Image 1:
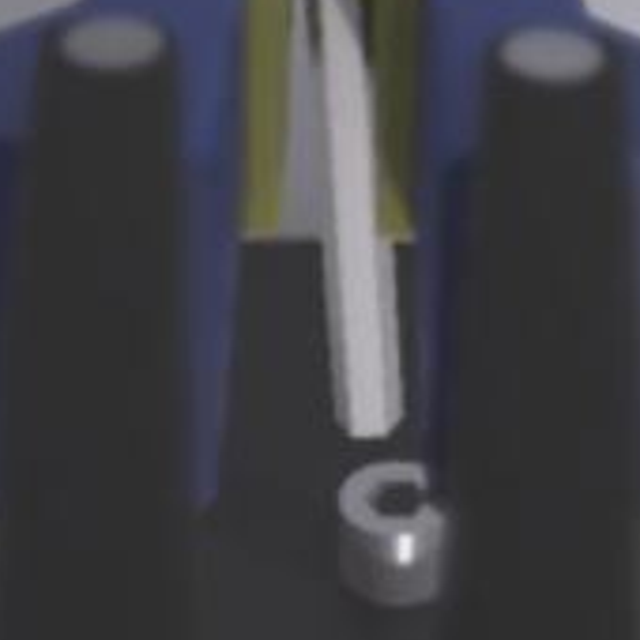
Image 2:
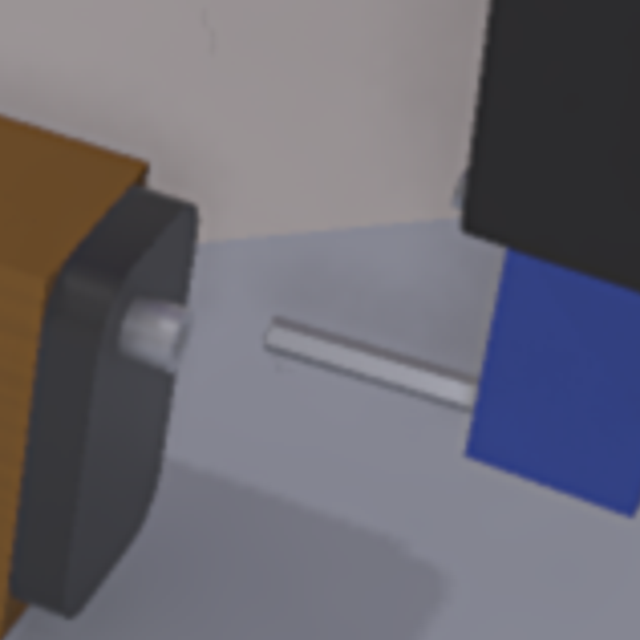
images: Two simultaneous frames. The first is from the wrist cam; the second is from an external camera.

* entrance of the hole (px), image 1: [396, 498]
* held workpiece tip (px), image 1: [369, 420]
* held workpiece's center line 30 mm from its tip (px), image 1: [345, 64]
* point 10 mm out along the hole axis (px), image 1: [396, 393]
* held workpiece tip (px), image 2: [268, 332]
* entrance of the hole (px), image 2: [181, 341]
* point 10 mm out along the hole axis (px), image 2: [253, 365]
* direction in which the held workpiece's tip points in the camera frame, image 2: [-0.88, -0.28, 0.38]
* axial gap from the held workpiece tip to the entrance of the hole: 11 mm
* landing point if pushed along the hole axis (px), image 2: [191, 306]
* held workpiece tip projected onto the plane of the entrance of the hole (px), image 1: [370, 535]

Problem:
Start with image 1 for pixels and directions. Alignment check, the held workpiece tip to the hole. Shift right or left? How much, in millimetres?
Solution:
right, 2 mm

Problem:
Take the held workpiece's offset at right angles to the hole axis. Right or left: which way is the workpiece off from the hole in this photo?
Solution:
It's off to the left.

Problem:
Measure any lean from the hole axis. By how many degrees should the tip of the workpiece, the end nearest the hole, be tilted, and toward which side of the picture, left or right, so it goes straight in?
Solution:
3° to the left

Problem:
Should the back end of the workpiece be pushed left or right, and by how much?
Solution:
Right, 3°

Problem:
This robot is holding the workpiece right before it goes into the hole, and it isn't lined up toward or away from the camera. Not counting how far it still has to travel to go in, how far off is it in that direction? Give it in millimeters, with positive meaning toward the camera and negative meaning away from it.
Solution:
+4 mm

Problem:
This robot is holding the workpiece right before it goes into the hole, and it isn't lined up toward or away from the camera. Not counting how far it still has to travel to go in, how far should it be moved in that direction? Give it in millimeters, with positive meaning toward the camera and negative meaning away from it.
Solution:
-4 mm

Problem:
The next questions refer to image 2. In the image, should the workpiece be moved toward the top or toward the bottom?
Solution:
Bottom

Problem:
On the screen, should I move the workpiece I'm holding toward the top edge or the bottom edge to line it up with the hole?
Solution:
bottom
